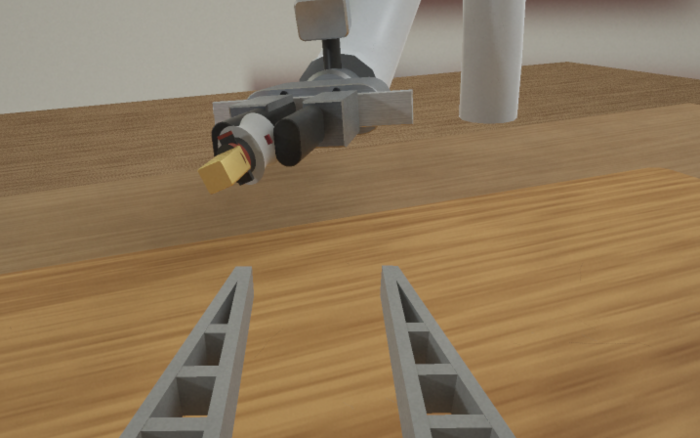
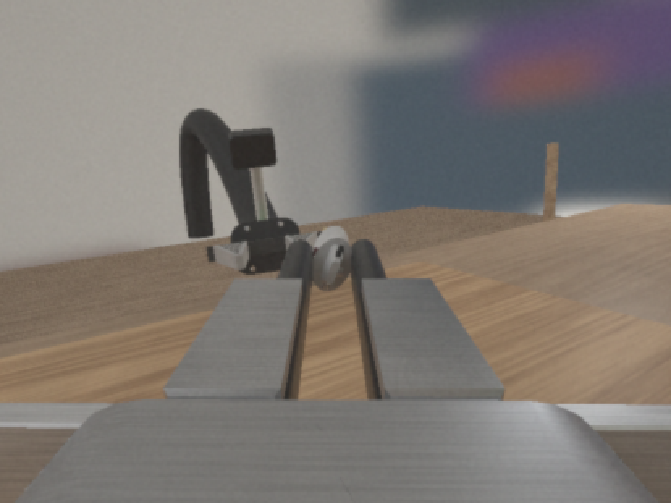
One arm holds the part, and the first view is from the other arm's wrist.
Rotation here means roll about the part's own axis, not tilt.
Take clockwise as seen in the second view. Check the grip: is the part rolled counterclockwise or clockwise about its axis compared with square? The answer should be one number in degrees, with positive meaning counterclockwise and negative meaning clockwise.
-20.0
